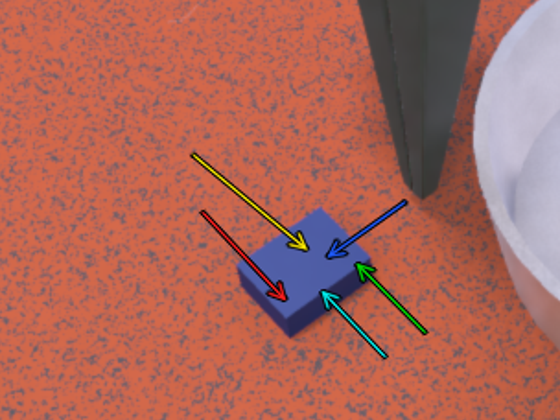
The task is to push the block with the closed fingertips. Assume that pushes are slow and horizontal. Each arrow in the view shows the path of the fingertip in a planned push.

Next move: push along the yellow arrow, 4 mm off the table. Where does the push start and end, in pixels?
From [193, 155] to [305, 248]

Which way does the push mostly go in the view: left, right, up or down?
right

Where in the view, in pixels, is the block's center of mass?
[305, 272]

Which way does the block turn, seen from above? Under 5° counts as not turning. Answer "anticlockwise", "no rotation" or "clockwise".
clockwise
